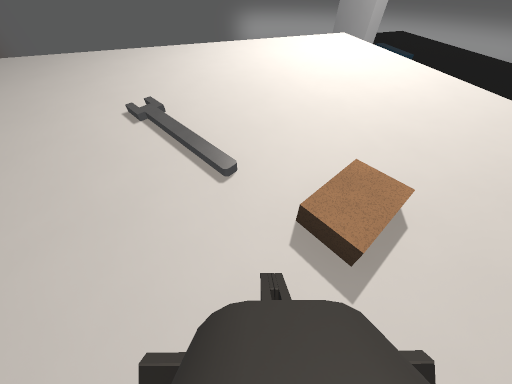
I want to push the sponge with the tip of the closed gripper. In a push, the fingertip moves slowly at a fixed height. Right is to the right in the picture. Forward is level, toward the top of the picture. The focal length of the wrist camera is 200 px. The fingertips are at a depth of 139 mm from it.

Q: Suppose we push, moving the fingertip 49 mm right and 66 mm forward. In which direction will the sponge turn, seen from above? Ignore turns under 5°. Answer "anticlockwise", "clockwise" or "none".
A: clockwise

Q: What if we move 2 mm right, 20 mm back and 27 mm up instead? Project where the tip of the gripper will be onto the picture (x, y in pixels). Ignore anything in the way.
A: (280, 311)
